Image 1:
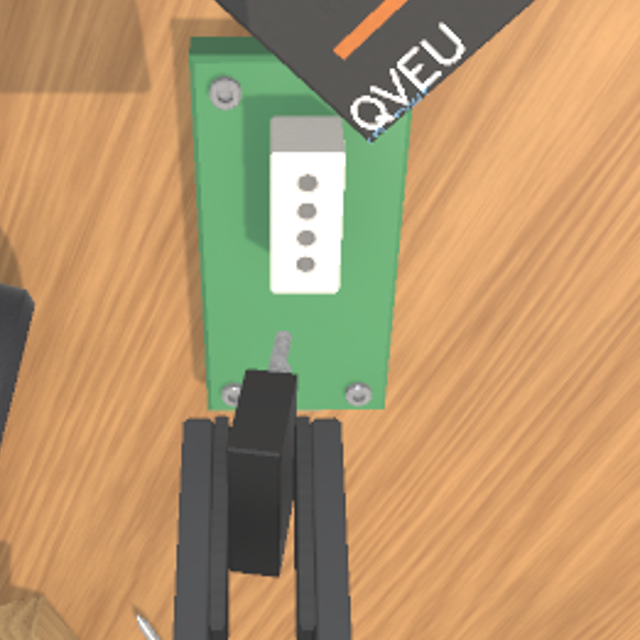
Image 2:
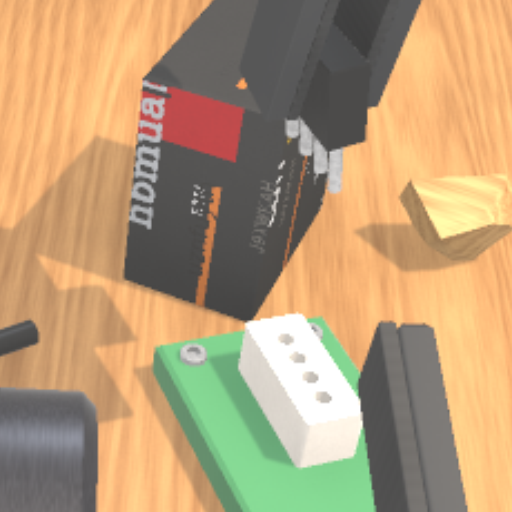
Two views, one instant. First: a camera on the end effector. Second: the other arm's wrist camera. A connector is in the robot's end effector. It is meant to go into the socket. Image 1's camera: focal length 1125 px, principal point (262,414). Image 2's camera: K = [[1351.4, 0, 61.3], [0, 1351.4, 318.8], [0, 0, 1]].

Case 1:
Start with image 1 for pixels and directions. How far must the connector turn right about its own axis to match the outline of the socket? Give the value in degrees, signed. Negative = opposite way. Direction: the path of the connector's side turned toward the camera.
0
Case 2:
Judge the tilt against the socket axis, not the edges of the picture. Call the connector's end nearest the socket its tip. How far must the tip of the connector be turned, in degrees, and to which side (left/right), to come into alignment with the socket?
9 degrees, left
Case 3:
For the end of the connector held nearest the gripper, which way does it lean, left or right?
left
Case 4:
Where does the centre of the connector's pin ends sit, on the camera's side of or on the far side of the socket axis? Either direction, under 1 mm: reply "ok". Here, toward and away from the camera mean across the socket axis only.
camera's side
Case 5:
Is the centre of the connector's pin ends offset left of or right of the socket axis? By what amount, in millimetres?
left, 4.1 mm
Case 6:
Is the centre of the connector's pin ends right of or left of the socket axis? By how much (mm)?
left, 4.1 mm
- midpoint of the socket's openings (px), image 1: (306,226)
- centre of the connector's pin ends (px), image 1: (283,382)
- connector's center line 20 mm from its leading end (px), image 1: (258,495)
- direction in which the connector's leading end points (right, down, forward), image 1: [0.16, -0.68, 0.72]
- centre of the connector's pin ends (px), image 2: (313,160)
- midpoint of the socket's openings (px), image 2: (304,366)
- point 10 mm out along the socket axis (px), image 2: (313,323)
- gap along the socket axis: 41.6 mm
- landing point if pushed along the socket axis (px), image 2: (273,356)
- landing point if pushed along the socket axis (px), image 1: (279,206)
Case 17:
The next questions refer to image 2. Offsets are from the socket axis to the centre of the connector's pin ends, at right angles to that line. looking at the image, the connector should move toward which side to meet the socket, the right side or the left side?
the right side
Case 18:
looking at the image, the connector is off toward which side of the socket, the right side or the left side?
the left side
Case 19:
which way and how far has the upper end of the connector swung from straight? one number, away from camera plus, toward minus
-5°
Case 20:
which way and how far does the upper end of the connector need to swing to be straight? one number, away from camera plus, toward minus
+5°
